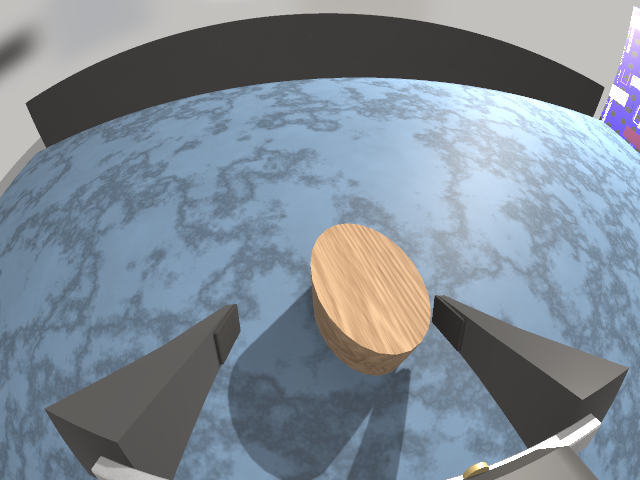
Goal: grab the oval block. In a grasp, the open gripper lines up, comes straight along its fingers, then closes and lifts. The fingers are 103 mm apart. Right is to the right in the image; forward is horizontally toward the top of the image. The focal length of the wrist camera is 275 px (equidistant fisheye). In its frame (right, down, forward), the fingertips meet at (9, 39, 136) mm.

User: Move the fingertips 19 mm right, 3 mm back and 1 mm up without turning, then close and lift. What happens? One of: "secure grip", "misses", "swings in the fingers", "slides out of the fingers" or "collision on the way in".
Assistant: secure grip

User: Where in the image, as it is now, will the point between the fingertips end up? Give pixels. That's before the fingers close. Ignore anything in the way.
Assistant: (375, 319)

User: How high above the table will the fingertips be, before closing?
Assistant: 23 mm

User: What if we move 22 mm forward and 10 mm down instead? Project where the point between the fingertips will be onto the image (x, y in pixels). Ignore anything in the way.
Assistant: (336, 288)

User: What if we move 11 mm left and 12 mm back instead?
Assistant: (317, 337)

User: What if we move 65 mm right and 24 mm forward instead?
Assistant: (445, 273)
